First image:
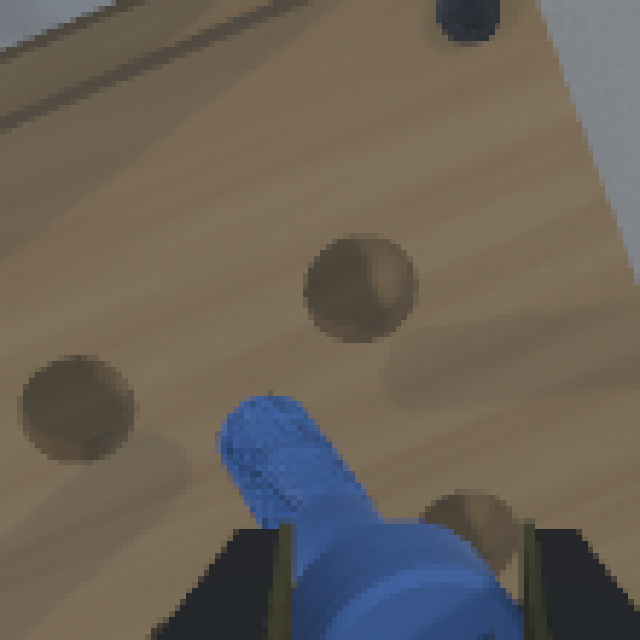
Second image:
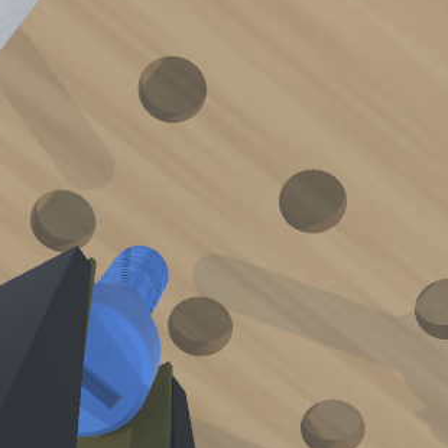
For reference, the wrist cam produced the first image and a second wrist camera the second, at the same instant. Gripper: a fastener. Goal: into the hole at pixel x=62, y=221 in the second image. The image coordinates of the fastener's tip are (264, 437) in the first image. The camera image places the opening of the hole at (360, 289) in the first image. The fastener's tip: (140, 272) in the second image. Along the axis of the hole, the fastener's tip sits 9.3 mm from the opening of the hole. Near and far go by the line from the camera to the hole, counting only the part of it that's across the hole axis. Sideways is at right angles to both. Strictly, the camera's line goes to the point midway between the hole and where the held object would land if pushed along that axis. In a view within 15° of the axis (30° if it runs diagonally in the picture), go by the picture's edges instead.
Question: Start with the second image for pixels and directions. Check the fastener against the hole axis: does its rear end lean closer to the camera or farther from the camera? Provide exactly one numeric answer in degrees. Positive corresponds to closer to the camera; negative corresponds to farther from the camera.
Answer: 6
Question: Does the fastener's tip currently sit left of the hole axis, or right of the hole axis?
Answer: right
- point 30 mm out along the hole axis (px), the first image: (430, 426)
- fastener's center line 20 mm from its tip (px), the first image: (337, 546)
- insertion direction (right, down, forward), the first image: [-0.18, -0.37, 0.91]
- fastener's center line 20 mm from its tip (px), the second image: (113, 316)
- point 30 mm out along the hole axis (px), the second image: (20, 307)
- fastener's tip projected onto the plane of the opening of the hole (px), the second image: (148, 247)
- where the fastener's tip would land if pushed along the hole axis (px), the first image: (250, 395)
